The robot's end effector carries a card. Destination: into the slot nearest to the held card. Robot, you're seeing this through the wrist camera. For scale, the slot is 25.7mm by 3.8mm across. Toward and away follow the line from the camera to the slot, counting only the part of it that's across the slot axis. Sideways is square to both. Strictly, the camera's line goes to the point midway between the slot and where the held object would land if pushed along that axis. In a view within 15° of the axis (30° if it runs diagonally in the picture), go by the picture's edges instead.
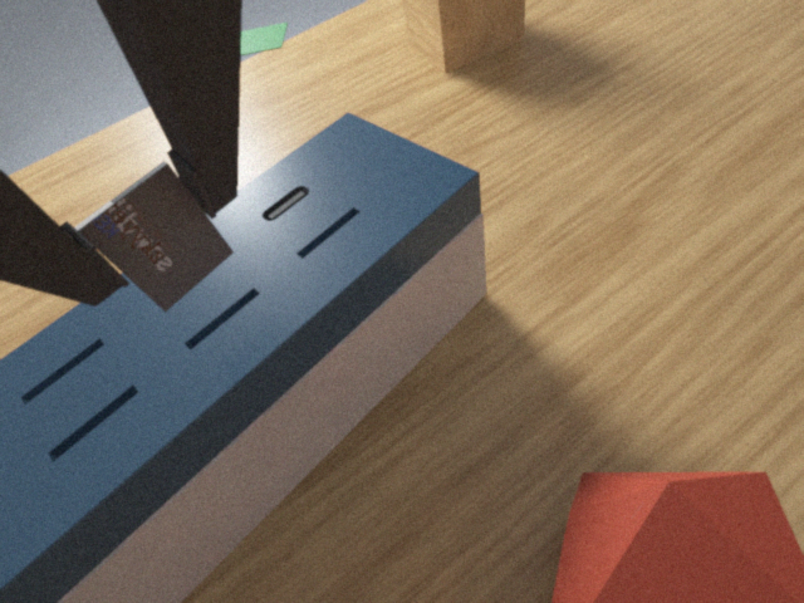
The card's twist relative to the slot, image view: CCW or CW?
CCW
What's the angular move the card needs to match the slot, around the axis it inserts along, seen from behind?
3 degrees clockwise
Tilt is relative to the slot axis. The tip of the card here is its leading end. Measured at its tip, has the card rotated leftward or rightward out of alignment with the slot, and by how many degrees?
Rightward, 2°
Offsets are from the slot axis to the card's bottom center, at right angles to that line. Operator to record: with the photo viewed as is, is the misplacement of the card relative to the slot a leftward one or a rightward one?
Rightward
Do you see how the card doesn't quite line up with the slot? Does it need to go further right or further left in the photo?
It needs to go further left.
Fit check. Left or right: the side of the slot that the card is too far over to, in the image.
Right
